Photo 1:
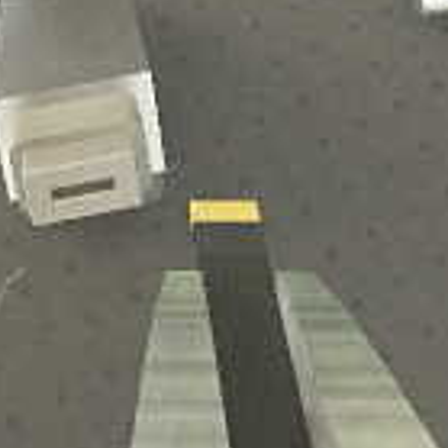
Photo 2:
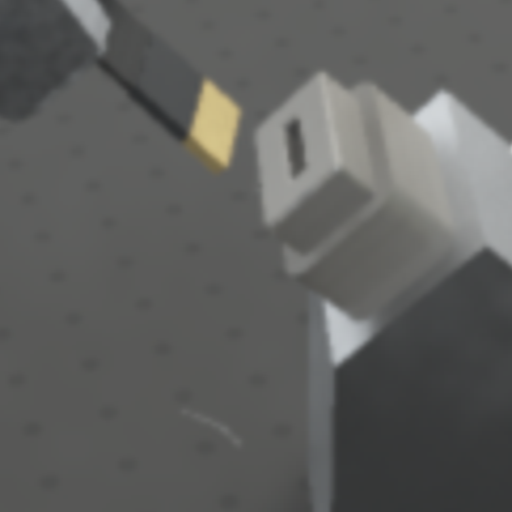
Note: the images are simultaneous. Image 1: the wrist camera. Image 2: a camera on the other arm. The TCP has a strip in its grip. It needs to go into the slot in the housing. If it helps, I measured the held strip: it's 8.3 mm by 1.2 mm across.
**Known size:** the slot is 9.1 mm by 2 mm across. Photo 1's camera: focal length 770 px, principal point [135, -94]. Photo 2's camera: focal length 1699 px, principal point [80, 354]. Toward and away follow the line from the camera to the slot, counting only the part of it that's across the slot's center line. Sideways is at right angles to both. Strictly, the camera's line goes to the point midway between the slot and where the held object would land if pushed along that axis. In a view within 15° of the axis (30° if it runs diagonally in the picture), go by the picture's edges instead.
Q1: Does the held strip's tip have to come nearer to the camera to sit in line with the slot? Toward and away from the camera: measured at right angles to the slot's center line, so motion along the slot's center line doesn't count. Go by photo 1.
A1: No
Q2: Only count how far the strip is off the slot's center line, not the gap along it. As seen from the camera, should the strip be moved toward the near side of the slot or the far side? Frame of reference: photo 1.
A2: far
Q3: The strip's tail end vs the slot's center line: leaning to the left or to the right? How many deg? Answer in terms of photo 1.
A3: Left, 7°
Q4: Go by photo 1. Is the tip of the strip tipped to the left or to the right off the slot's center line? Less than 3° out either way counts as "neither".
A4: Right
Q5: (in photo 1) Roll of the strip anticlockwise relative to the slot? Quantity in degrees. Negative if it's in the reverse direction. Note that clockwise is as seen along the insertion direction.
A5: -8
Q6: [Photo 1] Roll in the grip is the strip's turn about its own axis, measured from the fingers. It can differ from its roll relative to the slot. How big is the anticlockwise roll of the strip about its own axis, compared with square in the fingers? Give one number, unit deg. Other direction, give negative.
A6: 0
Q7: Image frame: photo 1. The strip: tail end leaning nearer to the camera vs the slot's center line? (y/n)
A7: Yes
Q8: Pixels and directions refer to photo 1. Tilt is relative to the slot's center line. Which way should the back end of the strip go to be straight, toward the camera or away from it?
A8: Away from the camera, by 2°.
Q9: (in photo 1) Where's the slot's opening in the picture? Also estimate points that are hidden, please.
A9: [84, 190]
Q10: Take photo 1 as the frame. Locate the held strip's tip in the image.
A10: [222, 204]
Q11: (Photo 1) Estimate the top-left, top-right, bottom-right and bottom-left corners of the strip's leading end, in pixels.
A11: [190, 200], [255, 200], [255, 208], [190, 208]
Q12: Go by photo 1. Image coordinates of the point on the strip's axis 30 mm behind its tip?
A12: [258, 418]
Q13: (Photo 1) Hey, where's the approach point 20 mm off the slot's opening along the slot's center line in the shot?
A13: [93, 296]
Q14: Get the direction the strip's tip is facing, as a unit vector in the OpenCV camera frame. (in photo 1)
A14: [0.00, -0.28, 0.96]
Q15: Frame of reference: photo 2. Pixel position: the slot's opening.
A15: [293, 147]
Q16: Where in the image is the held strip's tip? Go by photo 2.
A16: [228, 142]
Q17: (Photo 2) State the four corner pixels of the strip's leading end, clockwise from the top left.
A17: [230, 118], [239, 110], [226, 167], [216, 175]
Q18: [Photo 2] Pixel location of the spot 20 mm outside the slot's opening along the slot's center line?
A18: [135, 23]
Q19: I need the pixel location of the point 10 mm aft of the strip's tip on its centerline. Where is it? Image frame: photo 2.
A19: [140, 62]
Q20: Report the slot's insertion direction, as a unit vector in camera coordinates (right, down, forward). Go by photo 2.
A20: [0.76, 0.50, 0.41]
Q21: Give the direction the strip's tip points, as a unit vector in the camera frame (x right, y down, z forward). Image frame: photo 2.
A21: [0.73, 0.59, 0.33]
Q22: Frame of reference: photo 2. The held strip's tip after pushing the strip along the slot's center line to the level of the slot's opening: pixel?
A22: [345, 232]
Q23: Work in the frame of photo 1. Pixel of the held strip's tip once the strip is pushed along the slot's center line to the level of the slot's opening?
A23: [201, 142]
